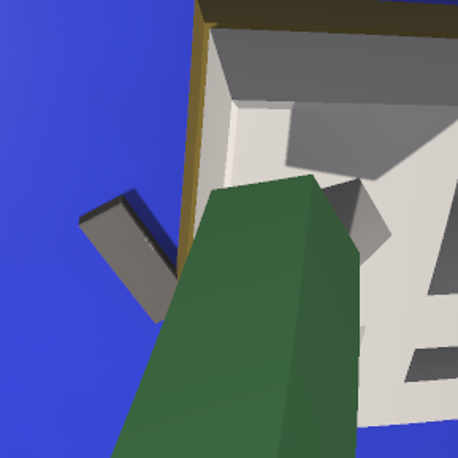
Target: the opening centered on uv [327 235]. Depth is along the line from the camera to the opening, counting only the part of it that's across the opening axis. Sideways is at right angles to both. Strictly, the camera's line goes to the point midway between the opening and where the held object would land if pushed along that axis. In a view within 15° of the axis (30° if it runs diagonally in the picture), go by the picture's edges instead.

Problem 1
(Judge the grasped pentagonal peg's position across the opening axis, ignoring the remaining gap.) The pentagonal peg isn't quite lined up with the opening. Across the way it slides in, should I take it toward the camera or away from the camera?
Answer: away
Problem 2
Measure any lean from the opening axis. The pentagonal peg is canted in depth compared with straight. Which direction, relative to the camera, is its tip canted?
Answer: Away from the camera
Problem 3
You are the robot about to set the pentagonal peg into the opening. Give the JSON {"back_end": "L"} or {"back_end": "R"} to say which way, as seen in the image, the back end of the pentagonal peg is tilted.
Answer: {"back_end": "L"}
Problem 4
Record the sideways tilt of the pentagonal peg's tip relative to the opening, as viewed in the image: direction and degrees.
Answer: Right, 13.1°
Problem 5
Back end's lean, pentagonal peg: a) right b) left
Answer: b
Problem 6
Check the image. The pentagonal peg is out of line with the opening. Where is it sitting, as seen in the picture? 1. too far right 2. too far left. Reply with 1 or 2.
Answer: 2
